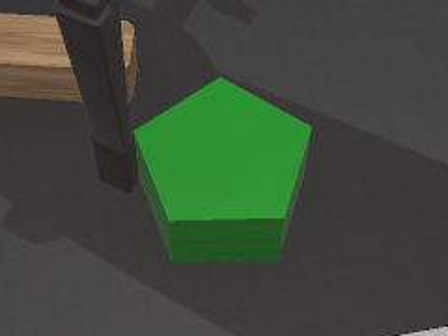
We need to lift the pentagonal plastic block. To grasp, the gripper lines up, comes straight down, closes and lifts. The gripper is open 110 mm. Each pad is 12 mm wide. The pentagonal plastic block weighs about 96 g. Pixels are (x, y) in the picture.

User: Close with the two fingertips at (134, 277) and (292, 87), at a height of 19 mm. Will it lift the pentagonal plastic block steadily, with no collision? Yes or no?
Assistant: Yes
